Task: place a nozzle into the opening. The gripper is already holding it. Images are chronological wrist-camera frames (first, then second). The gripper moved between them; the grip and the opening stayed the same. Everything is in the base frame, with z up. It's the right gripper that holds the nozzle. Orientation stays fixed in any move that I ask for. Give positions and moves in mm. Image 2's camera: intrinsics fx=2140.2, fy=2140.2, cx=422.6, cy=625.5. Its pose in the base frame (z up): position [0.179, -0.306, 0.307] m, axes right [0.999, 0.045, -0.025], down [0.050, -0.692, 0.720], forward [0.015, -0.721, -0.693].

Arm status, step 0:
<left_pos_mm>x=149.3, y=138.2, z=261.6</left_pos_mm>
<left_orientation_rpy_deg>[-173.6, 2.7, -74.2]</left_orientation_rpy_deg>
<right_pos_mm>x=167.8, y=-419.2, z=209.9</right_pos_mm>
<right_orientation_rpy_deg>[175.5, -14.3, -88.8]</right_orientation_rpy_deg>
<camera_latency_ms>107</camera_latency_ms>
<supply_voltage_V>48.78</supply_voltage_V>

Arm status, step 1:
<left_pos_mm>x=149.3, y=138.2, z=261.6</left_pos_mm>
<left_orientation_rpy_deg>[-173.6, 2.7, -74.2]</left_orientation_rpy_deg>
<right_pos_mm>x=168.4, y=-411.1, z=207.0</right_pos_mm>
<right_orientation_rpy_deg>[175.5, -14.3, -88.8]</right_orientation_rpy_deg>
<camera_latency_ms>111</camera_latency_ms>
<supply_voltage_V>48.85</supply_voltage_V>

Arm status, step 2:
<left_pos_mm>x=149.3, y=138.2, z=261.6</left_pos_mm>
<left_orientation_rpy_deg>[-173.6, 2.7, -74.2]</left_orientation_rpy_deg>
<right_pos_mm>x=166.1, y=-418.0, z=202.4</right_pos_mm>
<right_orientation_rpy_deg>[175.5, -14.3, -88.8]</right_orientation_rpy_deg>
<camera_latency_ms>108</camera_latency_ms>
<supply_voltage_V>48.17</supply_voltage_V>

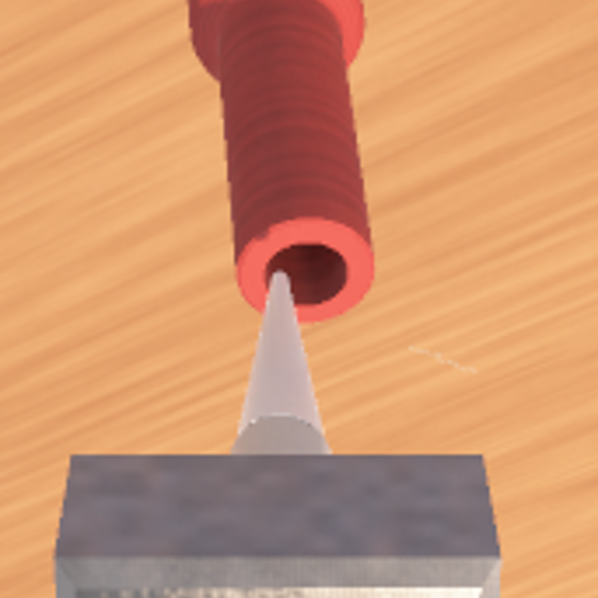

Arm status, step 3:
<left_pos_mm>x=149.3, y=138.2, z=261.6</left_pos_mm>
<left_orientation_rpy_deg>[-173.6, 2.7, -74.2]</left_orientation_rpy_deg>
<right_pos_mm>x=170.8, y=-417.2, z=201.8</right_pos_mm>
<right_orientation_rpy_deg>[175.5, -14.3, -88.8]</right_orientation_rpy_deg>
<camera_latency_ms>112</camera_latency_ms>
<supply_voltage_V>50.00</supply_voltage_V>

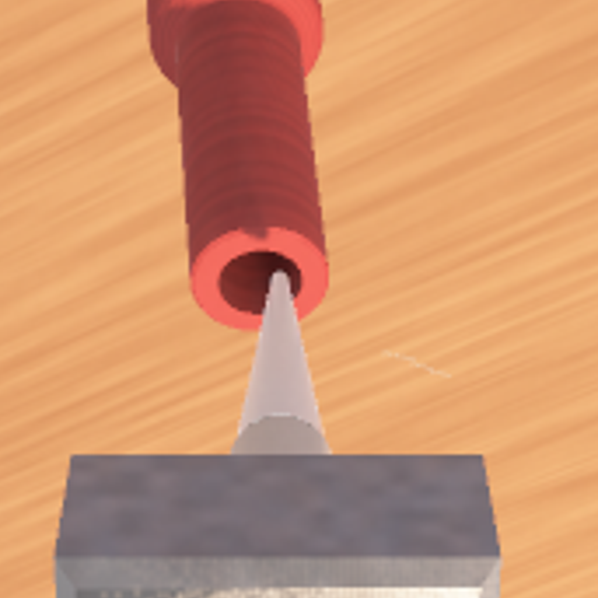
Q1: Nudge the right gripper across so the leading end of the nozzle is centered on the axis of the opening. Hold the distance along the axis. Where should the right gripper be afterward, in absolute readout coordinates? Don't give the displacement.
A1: x=169.3, y=-423.9, z=201.4

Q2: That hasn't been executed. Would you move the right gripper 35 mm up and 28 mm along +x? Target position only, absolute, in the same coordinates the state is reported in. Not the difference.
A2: x=198.8, y=-417.2, z=236.8
